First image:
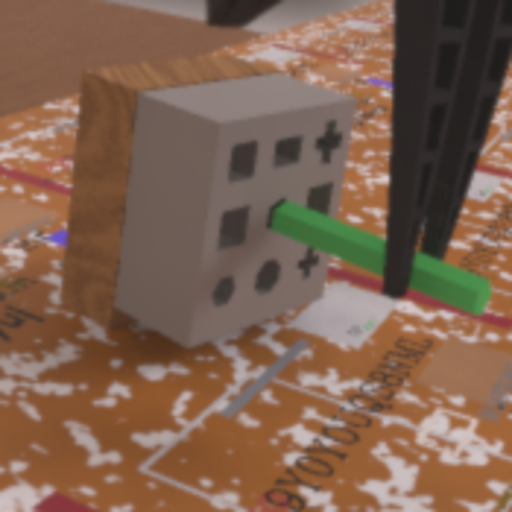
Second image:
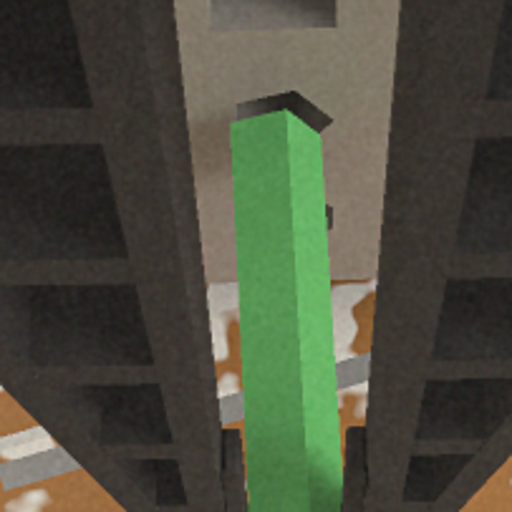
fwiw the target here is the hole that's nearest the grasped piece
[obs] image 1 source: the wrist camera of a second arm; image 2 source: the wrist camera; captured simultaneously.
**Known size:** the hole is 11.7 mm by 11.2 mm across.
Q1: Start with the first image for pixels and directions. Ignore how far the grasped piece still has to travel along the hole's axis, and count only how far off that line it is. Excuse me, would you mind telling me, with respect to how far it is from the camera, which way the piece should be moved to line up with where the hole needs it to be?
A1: Farther from the camera
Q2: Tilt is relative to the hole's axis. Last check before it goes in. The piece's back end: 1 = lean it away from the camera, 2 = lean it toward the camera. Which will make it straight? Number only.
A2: 2
